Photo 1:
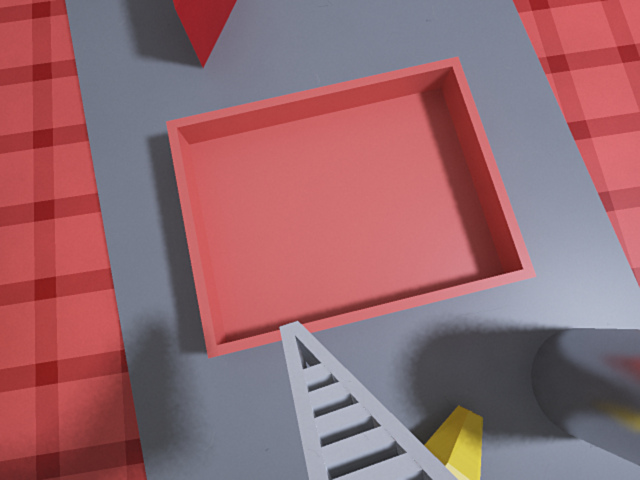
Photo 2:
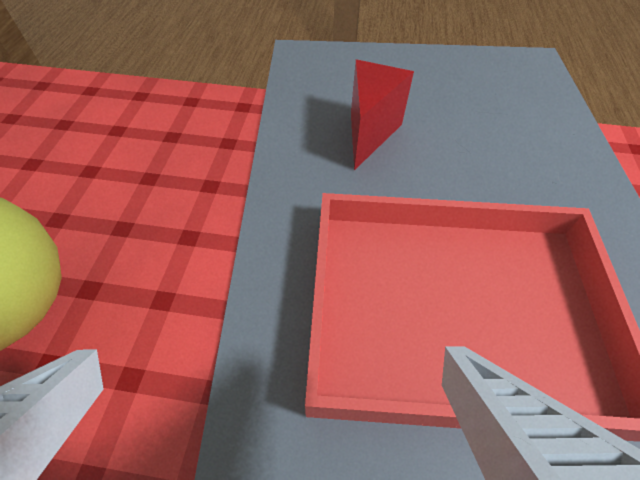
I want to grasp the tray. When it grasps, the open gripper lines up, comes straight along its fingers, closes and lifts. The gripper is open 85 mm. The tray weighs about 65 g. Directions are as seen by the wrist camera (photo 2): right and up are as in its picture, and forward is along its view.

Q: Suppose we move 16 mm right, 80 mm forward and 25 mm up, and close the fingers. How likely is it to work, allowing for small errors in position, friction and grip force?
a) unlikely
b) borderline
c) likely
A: b
